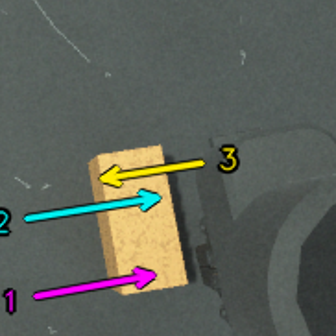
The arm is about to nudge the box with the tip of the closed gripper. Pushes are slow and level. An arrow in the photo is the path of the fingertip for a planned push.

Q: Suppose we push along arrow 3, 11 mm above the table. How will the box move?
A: It slides, and turns counterclockwise by about 30° (seen from above).
